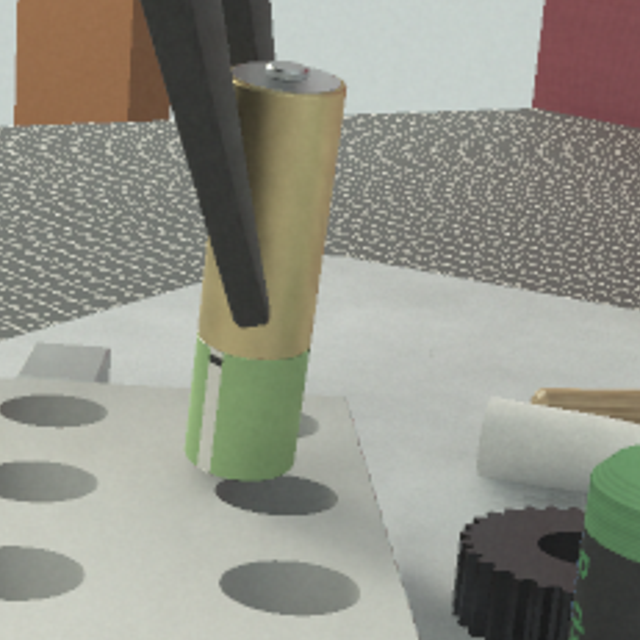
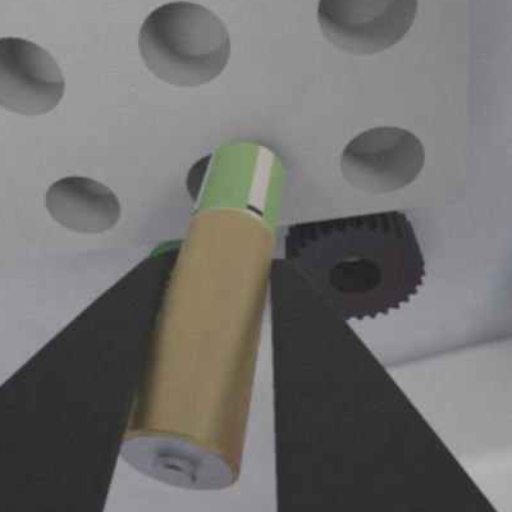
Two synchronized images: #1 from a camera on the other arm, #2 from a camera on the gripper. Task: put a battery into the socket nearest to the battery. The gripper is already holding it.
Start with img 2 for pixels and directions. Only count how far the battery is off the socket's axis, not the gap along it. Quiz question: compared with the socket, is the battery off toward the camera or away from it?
Toward it
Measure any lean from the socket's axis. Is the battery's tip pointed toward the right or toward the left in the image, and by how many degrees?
Toward the right, 8°
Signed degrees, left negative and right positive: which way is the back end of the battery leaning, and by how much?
-8°
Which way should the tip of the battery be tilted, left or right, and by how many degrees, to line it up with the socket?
Left, 8 degrees
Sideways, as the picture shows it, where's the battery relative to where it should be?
Too far right
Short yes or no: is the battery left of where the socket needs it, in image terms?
No
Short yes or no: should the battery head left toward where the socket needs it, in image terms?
Yes
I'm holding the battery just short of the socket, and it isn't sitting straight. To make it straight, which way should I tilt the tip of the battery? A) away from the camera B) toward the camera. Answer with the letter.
A
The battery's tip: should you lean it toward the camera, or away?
away
